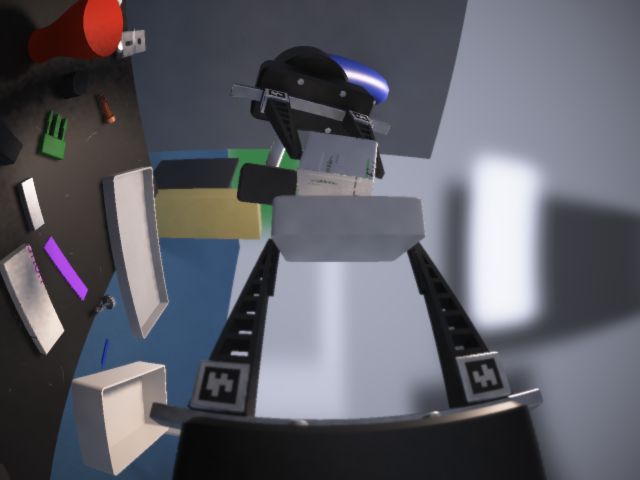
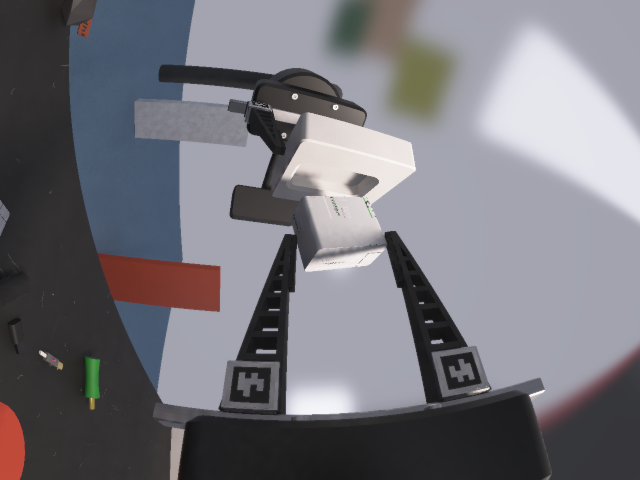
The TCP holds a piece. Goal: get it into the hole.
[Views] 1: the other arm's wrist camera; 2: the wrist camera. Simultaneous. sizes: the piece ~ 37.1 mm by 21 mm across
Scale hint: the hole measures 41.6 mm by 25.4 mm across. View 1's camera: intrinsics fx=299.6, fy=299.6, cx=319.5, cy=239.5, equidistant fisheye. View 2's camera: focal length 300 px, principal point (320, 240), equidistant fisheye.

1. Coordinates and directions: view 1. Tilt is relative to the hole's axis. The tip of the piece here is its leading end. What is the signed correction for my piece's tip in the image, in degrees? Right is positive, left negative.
10°

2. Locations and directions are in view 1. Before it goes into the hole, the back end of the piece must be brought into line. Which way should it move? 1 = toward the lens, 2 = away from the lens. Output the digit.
1

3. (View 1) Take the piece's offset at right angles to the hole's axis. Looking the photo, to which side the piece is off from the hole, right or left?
Left

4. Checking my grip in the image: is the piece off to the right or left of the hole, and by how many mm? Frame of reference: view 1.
Left, 1.6 mm
